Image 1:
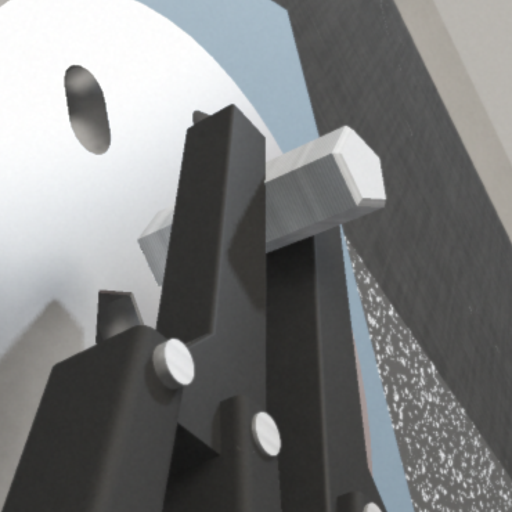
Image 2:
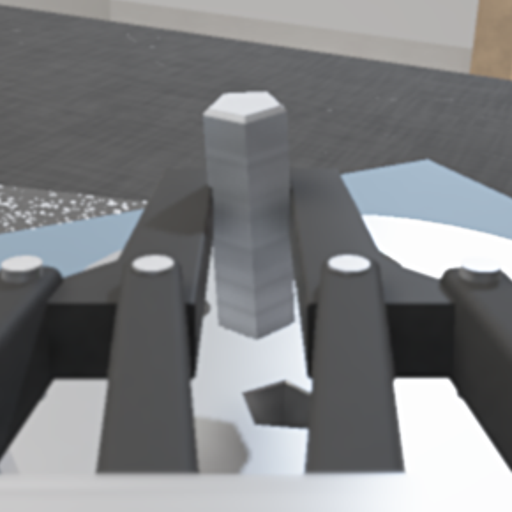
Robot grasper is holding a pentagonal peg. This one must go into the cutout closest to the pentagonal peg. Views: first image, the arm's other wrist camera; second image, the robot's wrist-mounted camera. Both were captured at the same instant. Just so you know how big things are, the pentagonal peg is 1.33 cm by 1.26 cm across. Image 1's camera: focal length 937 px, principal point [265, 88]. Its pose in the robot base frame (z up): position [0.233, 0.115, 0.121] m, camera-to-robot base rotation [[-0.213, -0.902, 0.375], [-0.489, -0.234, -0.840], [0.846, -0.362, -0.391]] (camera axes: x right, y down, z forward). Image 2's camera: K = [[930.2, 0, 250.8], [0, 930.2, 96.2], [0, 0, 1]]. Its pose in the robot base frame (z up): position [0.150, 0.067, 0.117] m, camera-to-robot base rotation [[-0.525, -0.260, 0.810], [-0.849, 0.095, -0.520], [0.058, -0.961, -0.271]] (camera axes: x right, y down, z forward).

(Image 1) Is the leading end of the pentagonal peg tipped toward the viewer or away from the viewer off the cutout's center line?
Away
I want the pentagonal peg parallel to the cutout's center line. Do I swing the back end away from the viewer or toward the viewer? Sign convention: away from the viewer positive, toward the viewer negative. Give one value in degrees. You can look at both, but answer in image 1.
7
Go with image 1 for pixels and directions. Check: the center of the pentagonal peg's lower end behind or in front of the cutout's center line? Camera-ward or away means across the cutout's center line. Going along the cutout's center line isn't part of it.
Behind
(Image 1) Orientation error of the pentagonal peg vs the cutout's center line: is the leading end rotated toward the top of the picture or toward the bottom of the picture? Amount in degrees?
2° down
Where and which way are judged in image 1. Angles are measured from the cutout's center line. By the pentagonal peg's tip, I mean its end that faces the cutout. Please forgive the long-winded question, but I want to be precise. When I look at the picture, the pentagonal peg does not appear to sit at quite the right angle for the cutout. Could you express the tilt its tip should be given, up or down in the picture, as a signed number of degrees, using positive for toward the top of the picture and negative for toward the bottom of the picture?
+2°
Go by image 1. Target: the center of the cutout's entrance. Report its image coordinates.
[122, 328]
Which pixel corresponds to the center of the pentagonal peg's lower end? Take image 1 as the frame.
[163, 253]
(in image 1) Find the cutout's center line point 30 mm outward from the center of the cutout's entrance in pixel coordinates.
[275, 277]
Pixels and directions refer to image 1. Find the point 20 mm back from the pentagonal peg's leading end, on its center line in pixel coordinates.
[256, 213]
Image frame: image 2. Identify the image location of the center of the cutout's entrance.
[284, 404]
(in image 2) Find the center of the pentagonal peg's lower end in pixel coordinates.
[257, 321]
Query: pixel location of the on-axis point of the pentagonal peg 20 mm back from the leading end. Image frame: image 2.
[251, 217]
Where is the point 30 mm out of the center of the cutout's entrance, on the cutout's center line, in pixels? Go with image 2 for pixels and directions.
[296, 240]
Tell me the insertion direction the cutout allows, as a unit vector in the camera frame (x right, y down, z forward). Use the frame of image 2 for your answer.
[-0.06, 0.96, 0.27]
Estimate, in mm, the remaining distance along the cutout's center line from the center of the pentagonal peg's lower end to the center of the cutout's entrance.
10.7 mm
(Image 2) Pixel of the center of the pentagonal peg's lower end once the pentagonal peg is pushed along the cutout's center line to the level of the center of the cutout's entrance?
[253, 376]
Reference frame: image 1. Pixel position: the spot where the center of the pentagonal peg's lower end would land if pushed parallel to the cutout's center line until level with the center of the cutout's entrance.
[112, 271]
